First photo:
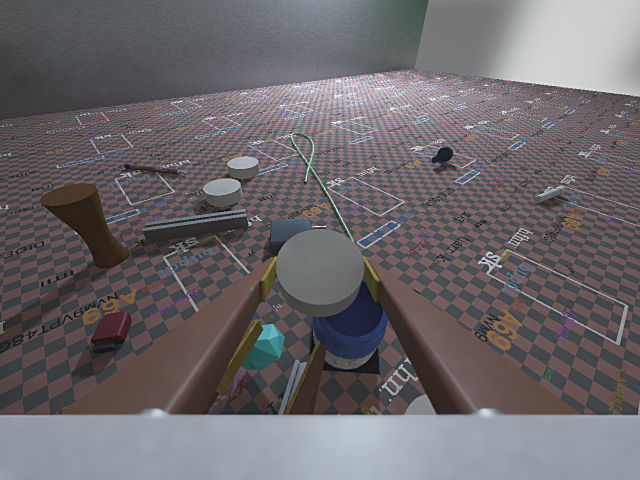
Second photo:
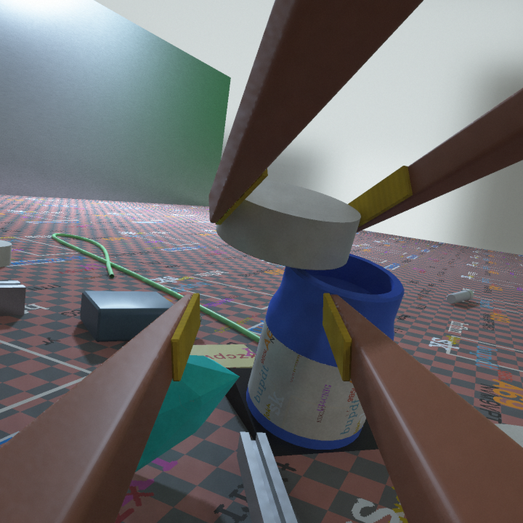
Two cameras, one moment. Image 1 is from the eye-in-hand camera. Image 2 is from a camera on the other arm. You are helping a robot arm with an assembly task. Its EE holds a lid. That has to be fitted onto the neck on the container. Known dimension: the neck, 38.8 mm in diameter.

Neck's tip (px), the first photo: (352, 305)
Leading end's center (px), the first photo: (319, 277)
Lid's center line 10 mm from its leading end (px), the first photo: (320, 268)
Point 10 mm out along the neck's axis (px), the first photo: (354, 298)
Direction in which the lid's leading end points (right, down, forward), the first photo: [-0.02, 0.61, 0.79]
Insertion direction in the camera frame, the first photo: [0.00, 0.59, 0.81]
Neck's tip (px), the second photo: (346, 270)
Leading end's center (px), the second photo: (281, 242)
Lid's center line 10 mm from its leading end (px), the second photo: (289, 214)
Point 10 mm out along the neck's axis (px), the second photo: (354, 242)
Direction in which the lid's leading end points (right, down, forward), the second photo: [-0.22, 0.91, 0.34]
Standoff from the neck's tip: 2 mm
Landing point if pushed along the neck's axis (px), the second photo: (280, 248)
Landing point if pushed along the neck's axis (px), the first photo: (319, 279)
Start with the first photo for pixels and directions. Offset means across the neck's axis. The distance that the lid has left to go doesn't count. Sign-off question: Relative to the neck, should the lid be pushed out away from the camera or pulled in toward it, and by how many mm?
In toward the camera, 13 mm
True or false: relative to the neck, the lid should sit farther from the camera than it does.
False
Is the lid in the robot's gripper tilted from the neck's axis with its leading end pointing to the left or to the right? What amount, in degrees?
Left, 1 degree
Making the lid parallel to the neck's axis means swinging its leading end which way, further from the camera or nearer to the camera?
Further
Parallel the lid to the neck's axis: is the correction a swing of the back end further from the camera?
No
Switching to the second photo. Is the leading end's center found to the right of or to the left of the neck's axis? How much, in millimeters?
Left, 23 mm
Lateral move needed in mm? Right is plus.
23 mm
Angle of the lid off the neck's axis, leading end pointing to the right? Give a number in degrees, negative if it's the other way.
0
